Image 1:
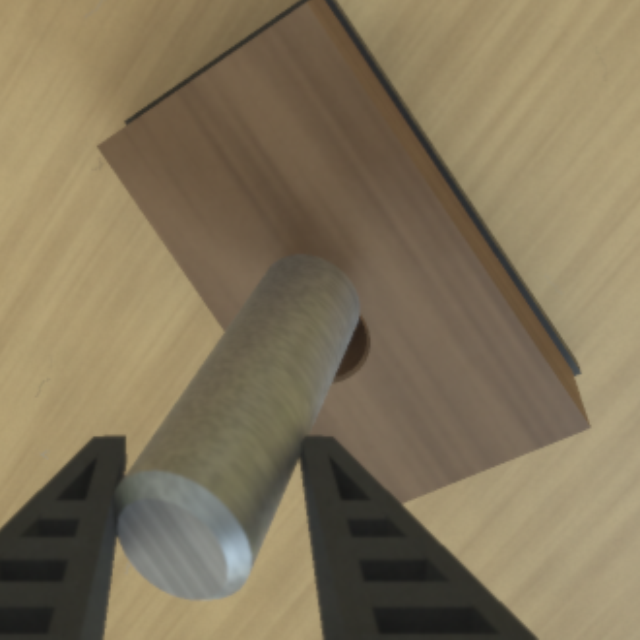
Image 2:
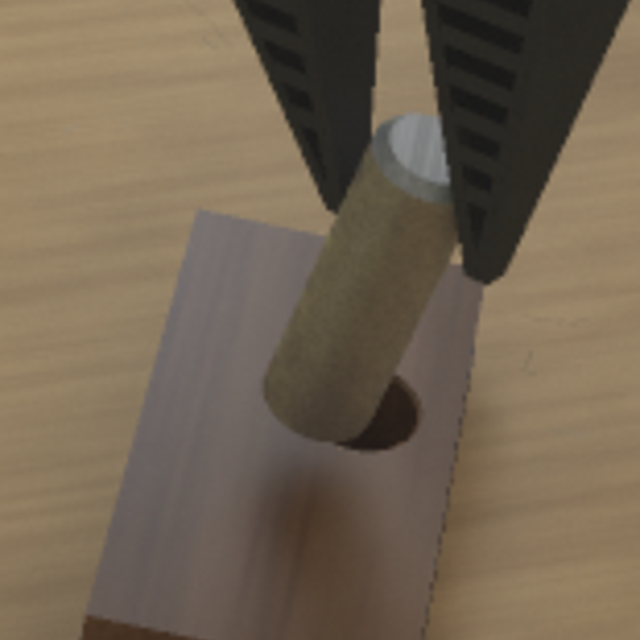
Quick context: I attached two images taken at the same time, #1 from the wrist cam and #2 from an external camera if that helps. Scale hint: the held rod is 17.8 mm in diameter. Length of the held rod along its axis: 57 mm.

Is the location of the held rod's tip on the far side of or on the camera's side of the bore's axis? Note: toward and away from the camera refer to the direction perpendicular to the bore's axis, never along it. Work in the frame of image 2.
camera's side

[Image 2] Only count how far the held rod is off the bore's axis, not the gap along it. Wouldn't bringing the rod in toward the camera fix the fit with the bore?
No
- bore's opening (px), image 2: (361, 406)
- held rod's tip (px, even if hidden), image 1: (312, 294)

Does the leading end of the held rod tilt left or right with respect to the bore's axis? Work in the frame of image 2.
left

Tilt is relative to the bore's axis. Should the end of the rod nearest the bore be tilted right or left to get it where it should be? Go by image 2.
right
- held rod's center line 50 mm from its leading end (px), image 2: (418, 184)
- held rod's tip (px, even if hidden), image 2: (313, 406)
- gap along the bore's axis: 8.8 mm
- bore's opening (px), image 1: (318, 337)
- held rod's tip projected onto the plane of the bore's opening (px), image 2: (305, 444)
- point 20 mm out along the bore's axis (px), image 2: (381, 317)
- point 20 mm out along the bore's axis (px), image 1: (302, 396)
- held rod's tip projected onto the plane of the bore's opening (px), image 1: (319, 274)
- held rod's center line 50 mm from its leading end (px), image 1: (197, 502)

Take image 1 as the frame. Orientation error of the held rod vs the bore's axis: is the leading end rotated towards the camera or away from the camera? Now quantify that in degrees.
towards, 7°

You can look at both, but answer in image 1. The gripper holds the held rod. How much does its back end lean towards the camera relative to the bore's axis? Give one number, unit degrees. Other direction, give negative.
-7
